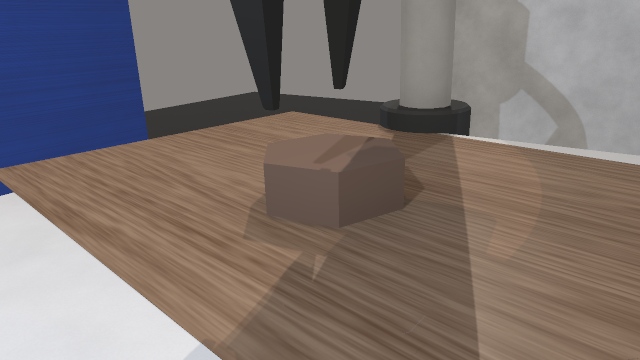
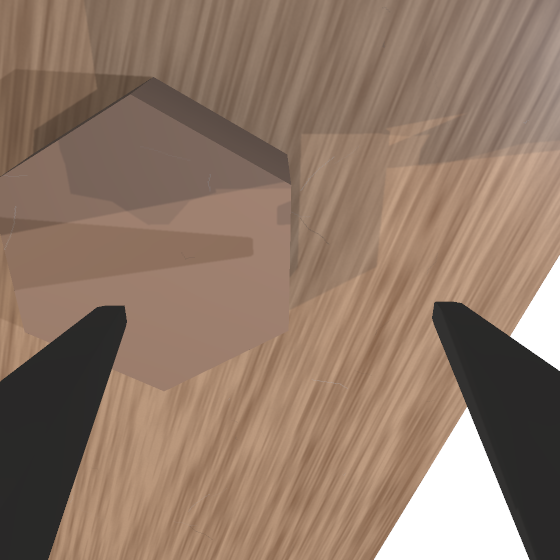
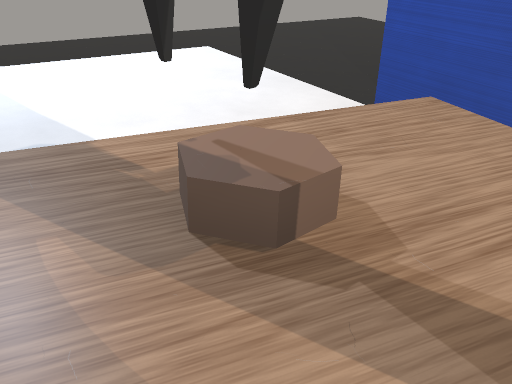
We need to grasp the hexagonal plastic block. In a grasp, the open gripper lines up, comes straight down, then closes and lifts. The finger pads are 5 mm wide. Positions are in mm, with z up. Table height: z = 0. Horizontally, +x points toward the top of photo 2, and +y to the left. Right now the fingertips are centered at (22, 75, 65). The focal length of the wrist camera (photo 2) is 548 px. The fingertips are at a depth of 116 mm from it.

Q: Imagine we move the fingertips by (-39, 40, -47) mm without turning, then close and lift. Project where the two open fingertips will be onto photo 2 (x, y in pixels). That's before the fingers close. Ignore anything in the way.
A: (49, 345) and (254, 342)

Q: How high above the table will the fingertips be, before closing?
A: 19 mm

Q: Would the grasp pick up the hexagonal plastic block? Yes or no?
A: No
